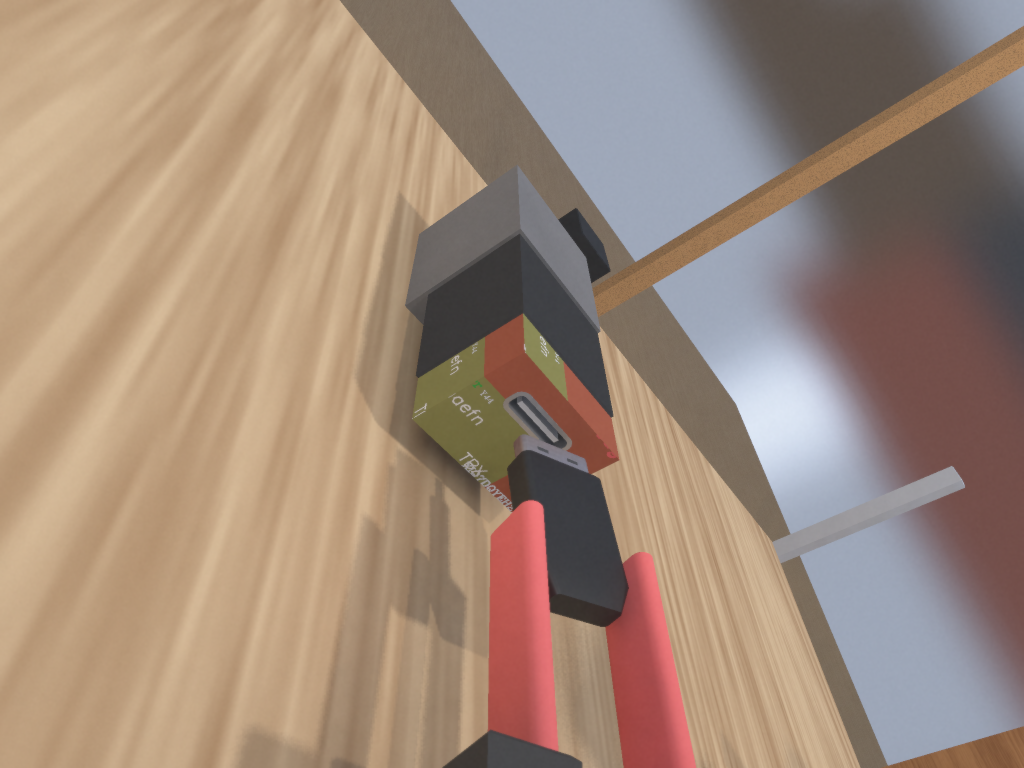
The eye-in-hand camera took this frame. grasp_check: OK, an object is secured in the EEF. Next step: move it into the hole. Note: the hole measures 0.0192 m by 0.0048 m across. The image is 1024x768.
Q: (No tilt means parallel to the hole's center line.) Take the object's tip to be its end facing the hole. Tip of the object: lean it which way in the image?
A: Right
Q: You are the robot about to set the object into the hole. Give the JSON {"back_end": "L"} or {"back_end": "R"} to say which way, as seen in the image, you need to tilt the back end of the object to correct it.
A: {"back_end": "L"}
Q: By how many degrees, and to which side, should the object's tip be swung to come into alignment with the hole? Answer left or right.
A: 5 degrees, right
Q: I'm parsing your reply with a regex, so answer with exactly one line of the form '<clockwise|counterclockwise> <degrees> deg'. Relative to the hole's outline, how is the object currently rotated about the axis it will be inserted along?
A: counterclockwise 20 deg
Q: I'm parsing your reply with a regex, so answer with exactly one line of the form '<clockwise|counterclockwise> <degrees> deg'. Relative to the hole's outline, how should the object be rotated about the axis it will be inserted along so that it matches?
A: clockwise 20 deg
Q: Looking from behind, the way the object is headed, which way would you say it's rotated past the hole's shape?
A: Counterclockwise.
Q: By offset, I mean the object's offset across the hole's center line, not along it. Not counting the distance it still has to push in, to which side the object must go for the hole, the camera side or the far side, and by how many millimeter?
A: To the camera side, 3 mm.
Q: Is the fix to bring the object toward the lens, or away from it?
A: Toward the lens, 3 mm.
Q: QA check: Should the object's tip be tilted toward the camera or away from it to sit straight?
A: The tip should be tilted 4° away from the camera.
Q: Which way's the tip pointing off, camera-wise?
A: Toward the camera.
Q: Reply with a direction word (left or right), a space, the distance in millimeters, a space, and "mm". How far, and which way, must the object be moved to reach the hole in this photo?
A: left 2 mm
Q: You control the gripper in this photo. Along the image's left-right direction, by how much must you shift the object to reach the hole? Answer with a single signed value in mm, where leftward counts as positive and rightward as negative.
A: +2 mm
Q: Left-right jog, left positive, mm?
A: 2 mm
